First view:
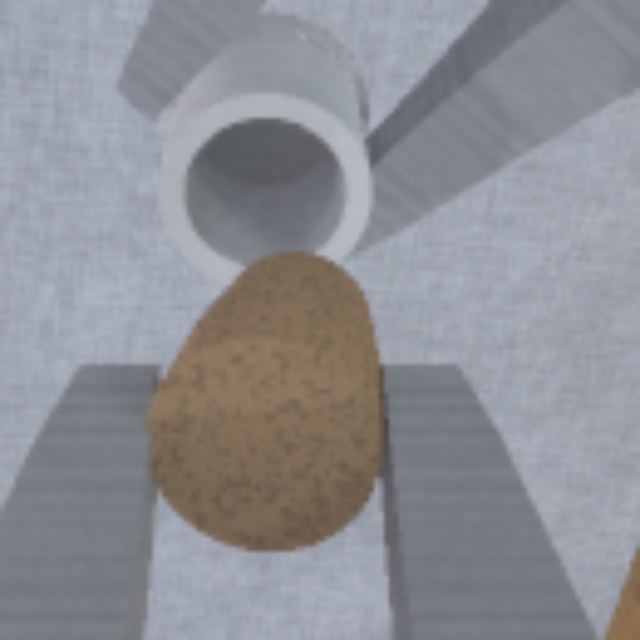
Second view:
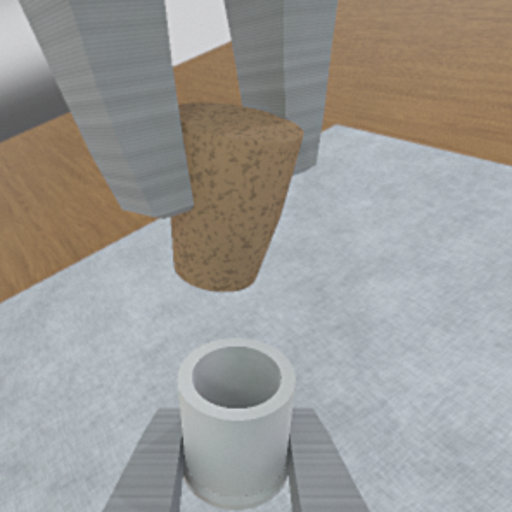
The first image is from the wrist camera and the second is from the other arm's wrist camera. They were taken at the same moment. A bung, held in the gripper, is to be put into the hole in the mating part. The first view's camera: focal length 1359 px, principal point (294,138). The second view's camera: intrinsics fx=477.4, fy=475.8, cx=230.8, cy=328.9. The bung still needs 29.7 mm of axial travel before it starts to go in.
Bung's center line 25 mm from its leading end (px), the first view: (266,429)
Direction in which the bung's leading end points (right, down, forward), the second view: [-0.15, 0.79, 0.60]
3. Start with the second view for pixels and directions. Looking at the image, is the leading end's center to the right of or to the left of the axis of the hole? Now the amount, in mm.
Left, 4.5 mm
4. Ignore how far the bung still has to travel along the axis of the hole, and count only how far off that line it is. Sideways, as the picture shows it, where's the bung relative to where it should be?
Too far left
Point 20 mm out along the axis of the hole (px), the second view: (237,307)
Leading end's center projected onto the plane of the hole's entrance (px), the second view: (217,376)
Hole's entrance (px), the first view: (265,194)
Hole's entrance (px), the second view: (236,375)
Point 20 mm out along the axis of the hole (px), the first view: (264,261)
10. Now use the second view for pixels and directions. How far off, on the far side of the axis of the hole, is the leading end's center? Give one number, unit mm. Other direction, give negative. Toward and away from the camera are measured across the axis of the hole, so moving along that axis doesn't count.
-0.3
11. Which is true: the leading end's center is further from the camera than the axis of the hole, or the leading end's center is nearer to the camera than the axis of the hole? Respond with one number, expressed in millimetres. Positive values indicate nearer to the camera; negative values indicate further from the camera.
0.3
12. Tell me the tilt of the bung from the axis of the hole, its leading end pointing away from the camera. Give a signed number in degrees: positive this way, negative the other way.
-1
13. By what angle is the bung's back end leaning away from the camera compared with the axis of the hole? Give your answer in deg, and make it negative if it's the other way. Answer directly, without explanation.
1
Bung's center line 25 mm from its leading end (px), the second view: (235,141)
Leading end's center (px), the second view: (215,269)
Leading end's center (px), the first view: (296,321)
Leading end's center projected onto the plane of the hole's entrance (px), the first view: (293,212)
